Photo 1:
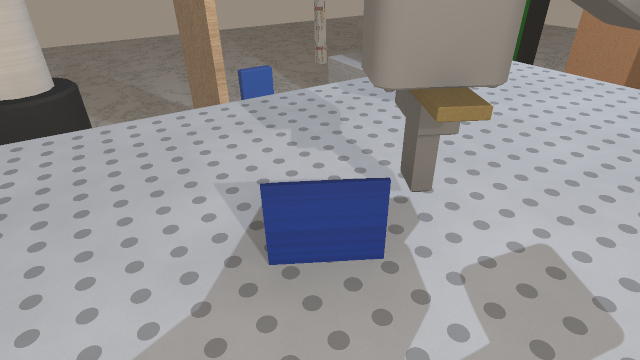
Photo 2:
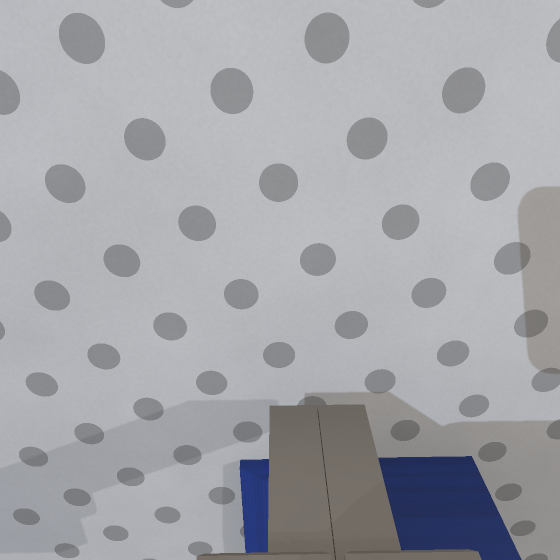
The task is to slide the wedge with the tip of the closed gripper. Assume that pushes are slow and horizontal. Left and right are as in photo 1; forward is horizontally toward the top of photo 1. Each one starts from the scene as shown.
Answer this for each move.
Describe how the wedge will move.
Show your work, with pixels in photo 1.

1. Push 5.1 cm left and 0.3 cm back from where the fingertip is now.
Center of mass: (322, 205)
Path: (414, 182) to (321, 187)
Looking along the push, its line passes 2.3 cm right of the center of mass.
Pushing on the right turns it counterclockwise.
Answer: It slides, and turns counterclockwise by about 30° (seen from above).

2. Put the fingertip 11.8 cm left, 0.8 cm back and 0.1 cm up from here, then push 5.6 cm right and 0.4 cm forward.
Center of mass: (322, 205)
Path: (197, 192) to (302, 187)
Looking along the push, its line passes 2.3 cm left of the center of mass.
Pushing on the left turns it clockwise.
Answer: It slides, and turns clockwise by about 20° (seen from above).
